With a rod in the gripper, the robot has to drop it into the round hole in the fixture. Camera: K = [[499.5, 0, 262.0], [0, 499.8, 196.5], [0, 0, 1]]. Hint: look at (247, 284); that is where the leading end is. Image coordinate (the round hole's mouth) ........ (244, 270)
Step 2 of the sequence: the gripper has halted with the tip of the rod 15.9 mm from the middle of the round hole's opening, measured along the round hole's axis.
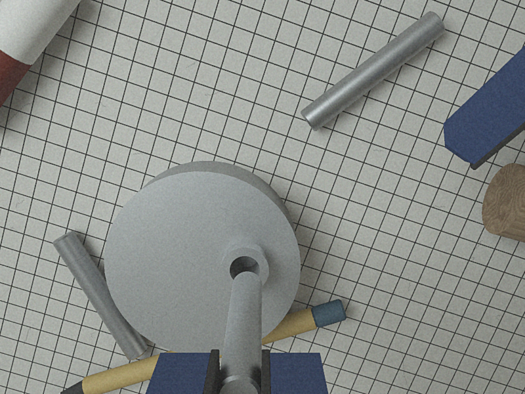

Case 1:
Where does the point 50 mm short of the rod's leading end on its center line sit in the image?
(241, 362)
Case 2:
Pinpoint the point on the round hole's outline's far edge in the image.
(243, 284)
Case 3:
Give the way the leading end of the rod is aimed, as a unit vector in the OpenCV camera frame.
[0.00, -0.23, 0.97]
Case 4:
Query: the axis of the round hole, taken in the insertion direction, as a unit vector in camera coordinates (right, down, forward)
[0.00, -0.24, 0.97]
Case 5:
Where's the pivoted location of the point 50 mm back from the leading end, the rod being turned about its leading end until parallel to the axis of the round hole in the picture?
(241, 363)
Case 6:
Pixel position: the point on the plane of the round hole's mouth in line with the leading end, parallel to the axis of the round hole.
(248, 267)
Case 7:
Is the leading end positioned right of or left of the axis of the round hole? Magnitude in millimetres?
right, 1.4 mm
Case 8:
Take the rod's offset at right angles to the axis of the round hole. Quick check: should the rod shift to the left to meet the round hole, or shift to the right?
It should shift to the left.
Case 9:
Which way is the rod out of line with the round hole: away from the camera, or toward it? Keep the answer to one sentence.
It is out of line toward the camera.
